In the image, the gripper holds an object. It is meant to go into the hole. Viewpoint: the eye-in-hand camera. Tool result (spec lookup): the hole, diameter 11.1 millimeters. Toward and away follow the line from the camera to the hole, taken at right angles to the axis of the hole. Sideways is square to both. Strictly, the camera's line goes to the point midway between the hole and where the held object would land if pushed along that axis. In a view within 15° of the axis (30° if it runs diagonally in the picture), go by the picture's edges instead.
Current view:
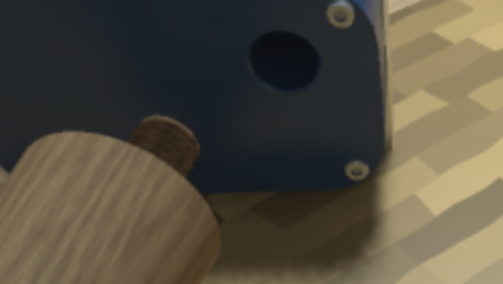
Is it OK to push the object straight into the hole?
Not yet. Tilt the object's tail end 13 degrees right and 7 degrees to the near side, pivoting on its tip. Shift the object 14 mm right and 12 mm to the near side. Then push it straight in.
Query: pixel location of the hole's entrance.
(284, 63)
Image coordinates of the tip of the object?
(169, 140)
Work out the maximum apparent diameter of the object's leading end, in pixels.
66 px
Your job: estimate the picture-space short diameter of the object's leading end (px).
40 px
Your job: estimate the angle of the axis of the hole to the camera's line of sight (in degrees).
33 degrees
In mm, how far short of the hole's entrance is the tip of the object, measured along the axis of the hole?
12 mm
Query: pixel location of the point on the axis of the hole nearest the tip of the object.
(278, 105)
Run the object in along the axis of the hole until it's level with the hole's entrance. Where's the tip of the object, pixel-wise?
(181, 96)
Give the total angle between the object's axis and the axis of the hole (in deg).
15 degrees
